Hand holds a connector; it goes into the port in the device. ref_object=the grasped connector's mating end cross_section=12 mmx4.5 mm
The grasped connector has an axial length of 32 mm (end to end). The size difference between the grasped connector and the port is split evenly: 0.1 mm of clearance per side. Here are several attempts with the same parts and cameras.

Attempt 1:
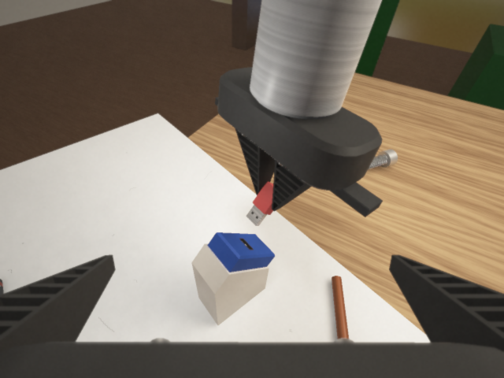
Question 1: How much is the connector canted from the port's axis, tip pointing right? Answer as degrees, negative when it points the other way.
0
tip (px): (252,221)
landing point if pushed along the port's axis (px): (236,243)

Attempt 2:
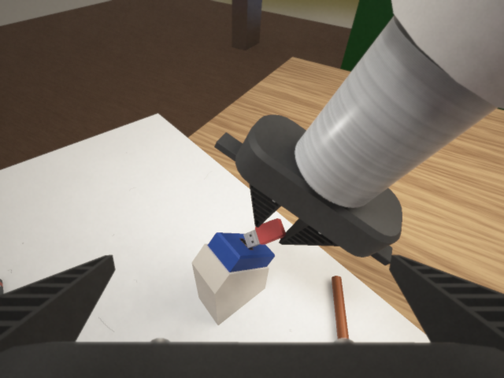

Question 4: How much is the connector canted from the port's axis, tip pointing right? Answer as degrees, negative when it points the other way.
-28
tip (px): (246,241)
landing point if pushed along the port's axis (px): (244,244)

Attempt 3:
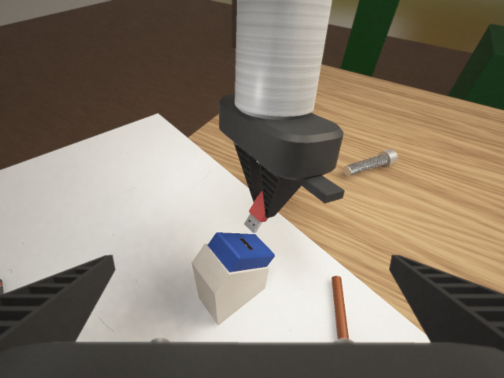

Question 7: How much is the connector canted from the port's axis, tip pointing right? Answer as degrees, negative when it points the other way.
3
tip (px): (249,228)
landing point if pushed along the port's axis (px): (242,238)

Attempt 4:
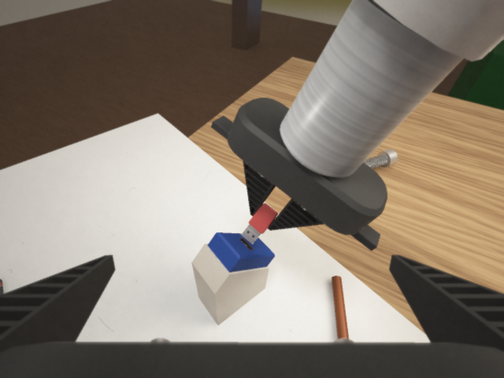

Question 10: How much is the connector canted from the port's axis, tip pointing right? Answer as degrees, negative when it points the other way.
-2
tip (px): (247,239)
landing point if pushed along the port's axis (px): (244,243)
